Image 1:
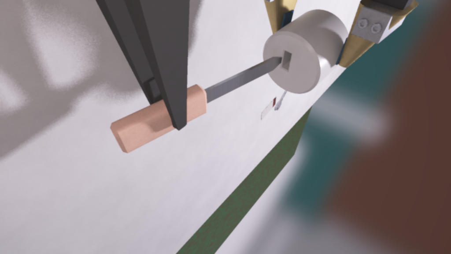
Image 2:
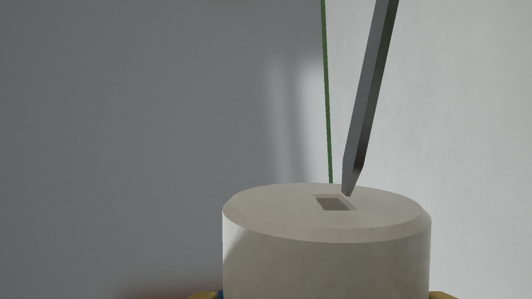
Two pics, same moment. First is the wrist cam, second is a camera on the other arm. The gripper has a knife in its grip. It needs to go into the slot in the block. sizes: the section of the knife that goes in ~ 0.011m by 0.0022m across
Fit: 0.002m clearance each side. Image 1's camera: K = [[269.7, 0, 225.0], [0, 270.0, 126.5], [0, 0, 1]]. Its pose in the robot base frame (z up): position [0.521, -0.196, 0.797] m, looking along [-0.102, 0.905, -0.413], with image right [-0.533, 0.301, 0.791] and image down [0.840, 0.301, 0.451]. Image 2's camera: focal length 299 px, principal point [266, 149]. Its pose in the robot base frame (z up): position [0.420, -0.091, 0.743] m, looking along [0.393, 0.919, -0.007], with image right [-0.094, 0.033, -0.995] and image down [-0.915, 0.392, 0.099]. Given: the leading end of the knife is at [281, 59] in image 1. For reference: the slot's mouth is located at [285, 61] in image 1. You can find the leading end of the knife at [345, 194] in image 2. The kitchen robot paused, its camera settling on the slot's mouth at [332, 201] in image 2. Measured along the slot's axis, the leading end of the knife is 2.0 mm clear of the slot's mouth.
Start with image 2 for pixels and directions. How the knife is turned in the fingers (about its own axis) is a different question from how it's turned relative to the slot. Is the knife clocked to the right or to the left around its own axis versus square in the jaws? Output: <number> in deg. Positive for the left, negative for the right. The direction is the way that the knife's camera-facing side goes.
1

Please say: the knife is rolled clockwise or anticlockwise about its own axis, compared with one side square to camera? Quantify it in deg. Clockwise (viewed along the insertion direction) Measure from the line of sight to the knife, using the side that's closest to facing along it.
Anticlockwise, 16°

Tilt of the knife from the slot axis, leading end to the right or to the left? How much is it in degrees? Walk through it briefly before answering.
Leading end at [345, 194]
30 mm back along its center line: [371, 72]
If it were straight, that would be at [347, 70]
The difference has a component of 23.8 px to the right
At about 4.37 px/mm, that's 23.8 / 4.37 = 5.4 mm
Its tail end leans asin(5.4 / 30) = 10° that way, so its leading end points to the left
=> Left, 10°

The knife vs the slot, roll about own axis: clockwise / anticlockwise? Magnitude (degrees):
Clockwise, 1°
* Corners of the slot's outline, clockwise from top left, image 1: [284, 50], [290, 54], [287, 71], [281, 67]
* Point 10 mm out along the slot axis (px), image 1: [277, 67]
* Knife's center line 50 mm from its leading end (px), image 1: [226, 86]
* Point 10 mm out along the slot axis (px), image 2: [333, 161]
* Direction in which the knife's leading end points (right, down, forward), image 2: [-0.18, 0.98, 0.08]
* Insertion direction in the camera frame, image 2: [0.00, 1.00, 0.07]
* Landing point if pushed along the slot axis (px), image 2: [345, 202]
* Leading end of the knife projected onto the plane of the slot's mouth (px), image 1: [282, 58]
